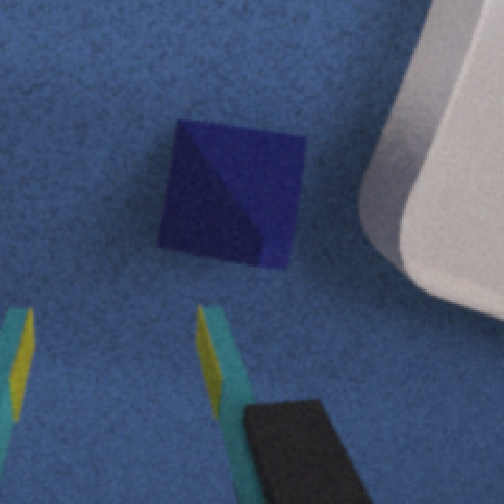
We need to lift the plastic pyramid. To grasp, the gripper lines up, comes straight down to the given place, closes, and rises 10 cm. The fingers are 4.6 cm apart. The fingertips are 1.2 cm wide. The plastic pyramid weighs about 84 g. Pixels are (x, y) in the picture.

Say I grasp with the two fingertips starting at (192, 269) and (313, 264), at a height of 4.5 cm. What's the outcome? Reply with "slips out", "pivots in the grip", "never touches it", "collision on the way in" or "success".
success
